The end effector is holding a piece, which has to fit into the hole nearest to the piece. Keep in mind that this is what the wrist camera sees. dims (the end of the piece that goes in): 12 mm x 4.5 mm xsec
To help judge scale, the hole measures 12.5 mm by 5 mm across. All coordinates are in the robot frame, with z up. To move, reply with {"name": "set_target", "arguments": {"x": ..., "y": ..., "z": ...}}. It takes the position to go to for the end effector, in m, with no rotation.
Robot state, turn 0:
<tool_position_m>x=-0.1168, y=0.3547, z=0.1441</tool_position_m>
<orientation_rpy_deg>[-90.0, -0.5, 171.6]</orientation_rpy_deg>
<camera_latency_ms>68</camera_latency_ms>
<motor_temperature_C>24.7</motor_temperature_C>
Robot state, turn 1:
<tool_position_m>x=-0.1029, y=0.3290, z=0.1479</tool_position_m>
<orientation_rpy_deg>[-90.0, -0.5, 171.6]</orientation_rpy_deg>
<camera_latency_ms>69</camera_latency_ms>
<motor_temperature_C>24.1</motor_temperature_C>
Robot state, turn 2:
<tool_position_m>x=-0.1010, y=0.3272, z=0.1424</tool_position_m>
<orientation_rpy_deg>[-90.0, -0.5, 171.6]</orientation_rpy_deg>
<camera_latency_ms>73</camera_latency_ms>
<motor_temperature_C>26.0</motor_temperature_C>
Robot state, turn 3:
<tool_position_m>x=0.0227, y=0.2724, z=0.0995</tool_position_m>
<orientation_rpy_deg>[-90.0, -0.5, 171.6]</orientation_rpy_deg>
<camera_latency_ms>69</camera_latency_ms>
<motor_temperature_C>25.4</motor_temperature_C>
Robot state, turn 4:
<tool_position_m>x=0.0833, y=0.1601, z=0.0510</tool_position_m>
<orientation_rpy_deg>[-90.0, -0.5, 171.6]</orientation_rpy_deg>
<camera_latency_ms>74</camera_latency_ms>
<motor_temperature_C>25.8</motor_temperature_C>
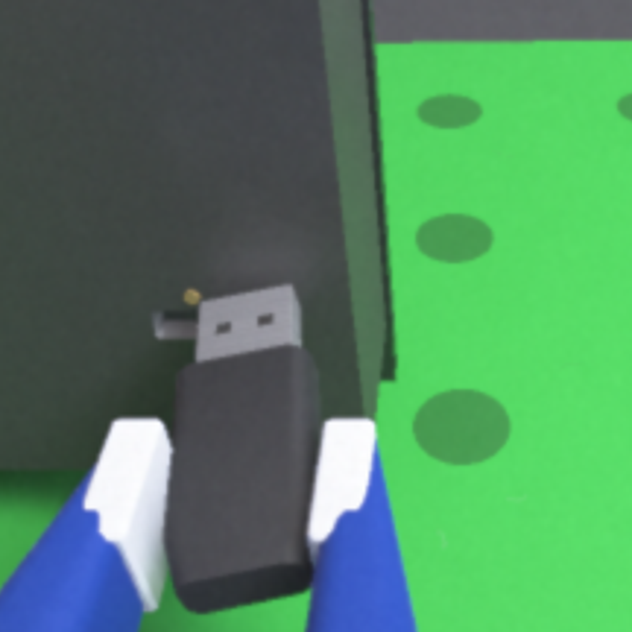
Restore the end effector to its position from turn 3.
{"name": "set_target", "arguments": {"x": 0.0227, "y": 0.2724, "z": 0.0995}}
